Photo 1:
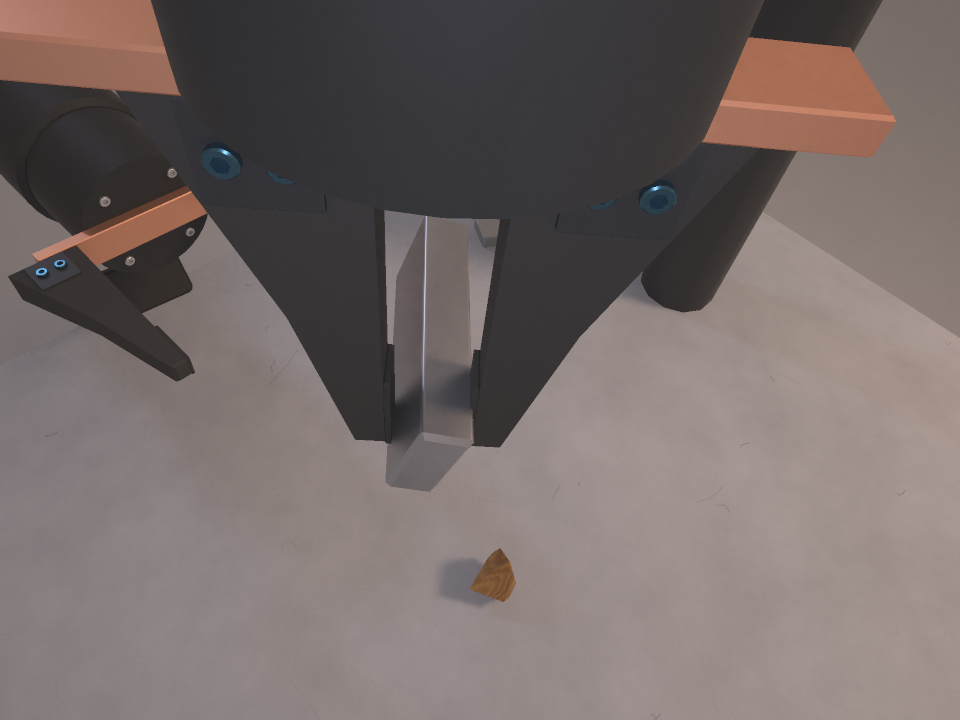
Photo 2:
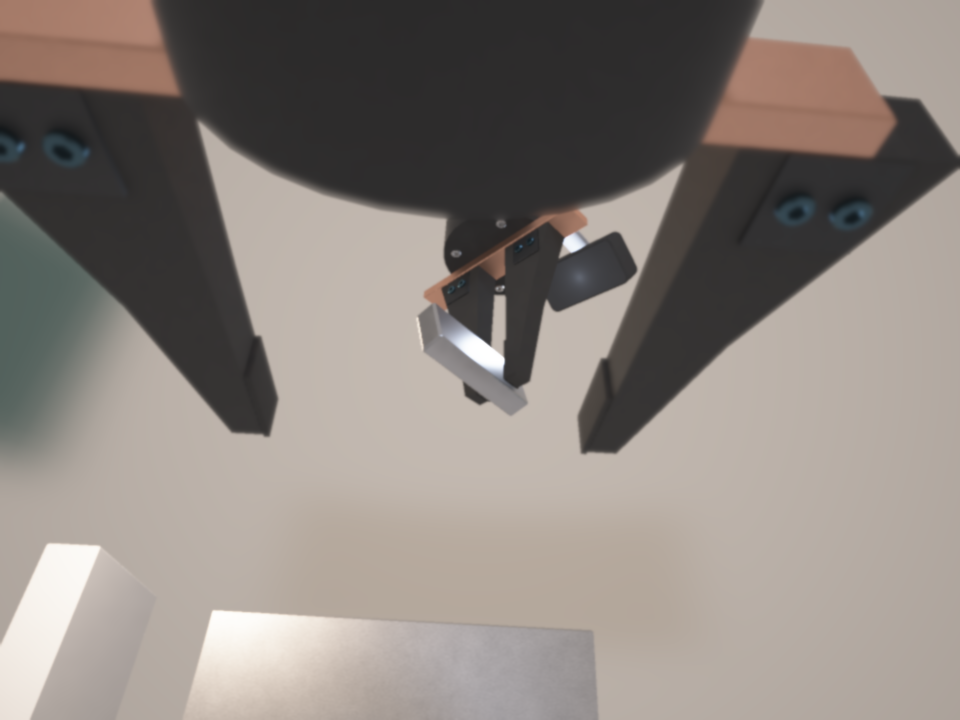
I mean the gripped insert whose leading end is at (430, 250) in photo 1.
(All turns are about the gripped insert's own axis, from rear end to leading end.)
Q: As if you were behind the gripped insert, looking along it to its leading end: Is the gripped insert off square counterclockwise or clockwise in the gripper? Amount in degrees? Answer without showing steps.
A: clockwise, 17°

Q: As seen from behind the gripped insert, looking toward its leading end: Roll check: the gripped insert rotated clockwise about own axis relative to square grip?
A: yes

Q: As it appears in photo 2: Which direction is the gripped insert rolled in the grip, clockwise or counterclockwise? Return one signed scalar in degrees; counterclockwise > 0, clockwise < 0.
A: 17

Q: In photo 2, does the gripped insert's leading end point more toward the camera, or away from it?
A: toward

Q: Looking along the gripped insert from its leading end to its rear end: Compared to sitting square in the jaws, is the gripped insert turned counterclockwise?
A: yes
